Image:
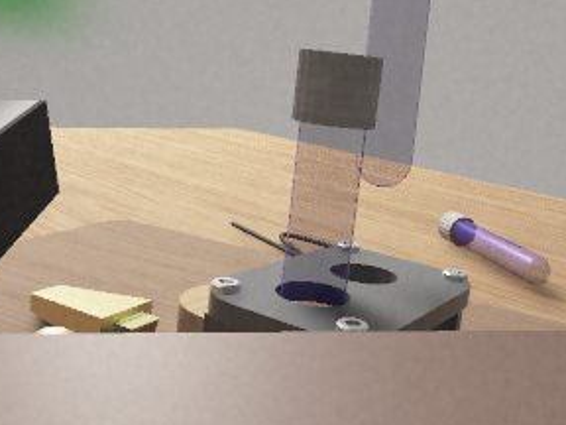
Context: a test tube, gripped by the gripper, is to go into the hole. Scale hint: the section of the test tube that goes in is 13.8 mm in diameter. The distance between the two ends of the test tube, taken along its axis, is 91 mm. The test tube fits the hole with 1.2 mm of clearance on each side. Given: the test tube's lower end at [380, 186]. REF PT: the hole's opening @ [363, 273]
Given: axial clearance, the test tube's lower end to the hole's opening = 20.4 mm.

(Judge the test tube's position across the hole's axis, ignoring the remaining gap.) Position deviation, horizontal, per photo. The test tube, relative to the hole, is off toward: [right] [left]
Right
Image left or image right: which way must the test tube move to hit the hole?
Image left
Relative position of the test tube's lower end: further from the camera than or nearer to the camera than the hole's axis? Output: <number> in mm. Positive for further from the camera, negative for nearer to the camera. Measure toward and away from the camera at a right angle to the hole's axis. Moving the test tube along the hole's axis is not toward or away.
5.9
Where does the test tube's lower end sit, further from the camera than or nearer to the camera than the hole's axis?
Further
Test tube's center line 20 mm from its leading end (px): [389, 104]
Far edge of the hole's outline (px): [365, 264]
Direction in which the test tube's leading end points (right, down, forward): [-0.10, 0.99, 0.09]
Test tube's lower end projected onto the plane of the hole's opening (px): [370, 267]
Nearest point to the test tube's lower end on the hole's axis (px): [374, 189]
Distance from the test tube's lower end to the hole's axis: 6.1 mm
